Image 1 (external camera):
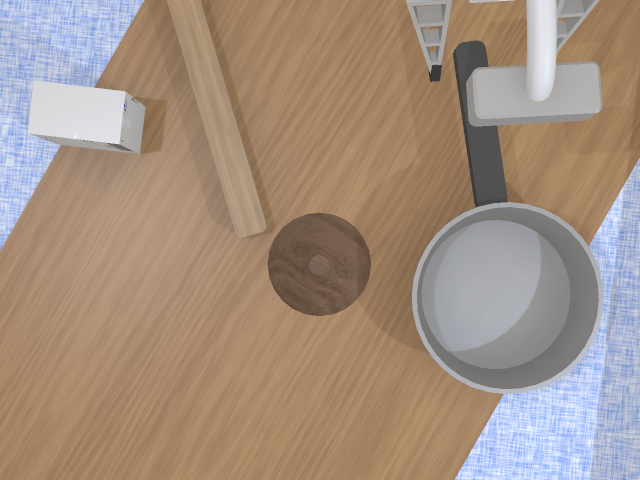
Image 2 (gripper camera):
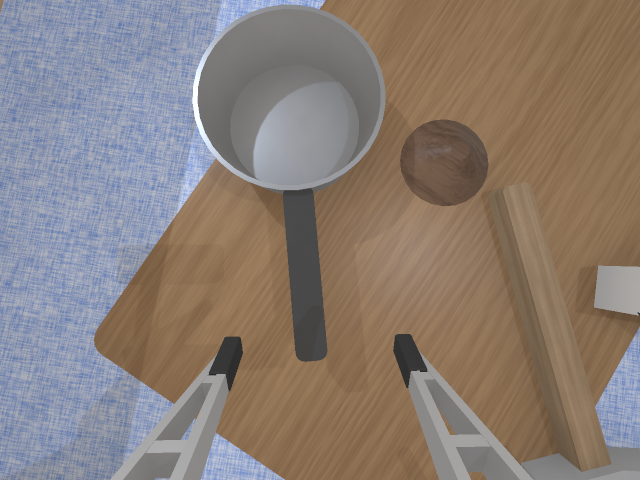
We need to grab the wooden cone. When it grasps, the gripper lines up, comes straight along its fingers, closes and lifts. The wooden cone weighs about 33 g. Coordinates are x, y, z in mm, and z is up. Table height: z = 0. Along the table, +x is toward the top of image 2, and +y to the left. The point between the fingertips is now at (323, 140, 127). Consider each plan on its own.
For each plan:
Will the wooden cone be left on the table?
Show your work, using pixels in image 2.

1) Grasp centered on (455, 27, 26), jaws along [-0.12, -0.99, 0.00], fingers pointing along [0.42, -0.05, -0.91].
Open fingertips: (421, 130) and (496, 140)
Their height above the table: 26 mm
Way in: clear.
The fingers overlap it by 1 mm from their tips.
They meet a corner or a slope.
That's too steep for friction to hold.
Answer: Yes

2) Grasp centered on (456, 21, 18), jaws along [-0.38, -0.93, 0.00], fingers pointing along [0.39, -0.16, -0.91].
Open fingertips: (427, 124) and (494, 151)
Their height above the table: 18 mm
Way in: clear.
The fingers overlap it by 11 mm from their tips.
They meet a corner or a slope.
That's too steep for friction to hold.
Answer: Yes
